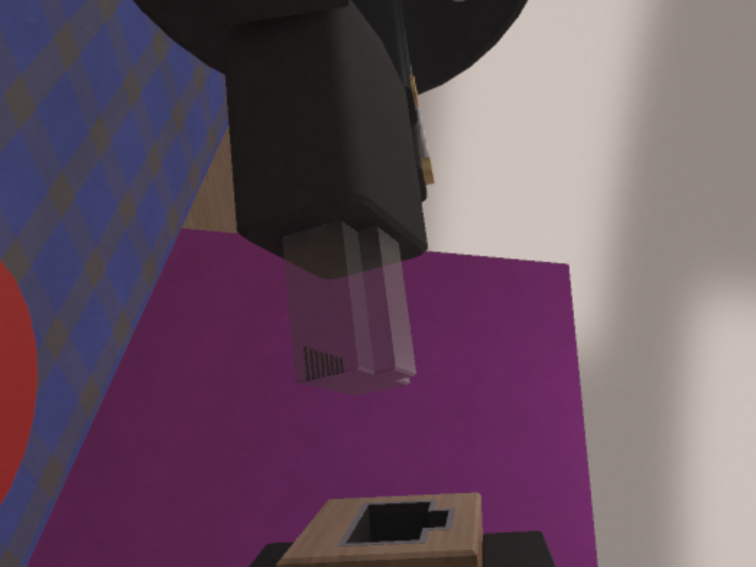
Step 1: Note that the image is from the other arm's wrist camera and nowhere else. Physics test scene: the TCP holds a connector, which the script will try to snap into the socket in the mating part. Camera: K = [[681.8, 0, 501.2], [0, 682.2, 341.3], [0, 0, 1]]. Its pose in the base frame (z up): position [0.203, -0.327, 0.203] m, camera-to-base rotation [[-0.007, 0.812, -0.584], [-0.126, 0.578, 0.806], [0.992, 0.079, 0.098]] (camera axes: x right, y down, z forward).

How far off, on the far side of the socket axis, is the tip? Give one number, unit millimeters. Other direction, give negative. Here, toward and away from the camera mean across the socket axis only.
0.7
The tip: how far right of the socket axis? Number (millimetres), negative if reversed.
-2.7
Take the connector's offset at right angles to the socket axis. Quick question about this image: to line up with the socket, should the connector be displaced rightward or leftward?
It should be displaced rightward.
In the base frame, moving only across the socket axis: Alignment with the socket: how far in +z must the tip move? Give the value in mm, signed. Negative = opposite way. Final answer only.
2.8
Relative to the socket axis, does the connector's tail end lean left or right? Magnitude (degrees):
3° left
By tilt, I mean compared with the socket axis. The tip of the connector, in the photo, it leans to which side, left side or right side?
right
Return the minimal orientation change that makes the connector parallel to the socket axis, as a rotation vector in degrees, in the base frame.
[-5, 3, 18]
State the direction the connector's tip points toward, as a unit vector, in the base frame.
[0.91, 0.35, 0.21]
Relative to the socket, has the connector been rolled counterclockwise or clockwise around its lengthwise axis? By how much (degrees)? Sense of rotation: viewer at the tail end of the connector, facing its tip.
15° clockwise
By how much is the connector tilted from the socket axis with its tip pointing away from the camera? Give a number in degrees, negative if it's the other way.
-19
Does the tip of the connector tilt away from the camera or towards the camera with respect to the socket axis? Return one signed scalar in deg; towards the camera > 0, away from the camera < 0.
19
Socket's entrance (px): [391, 521]
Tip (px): [356, 384]
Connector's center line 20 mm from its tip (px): [336, 202]
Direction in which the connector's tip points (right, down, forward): [0.16, 0.96, -0.23]
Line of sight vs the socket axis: 72°
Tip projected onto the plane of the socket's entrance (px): [364, 521]
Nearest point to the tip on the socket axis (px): [384, 383]
